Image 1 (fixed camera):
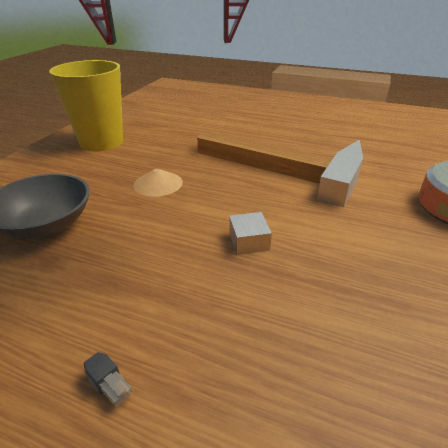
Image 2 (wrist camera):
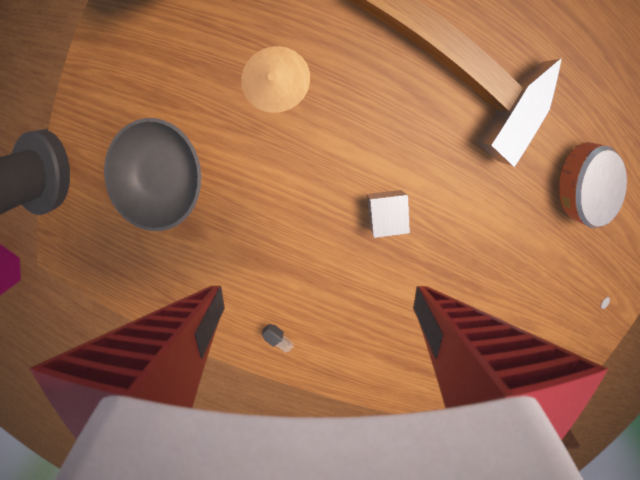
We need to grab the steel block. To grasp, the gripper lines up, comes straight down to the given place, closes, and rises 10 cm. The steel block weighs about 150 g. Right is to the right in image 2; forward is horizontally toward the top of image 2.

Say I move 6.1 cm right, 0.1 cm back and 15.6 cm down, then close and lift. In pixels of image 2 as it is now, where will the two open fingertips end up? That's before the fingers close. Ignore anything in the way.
[349, 198] and [432, 200]

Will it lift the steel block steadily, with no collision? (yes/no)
yes
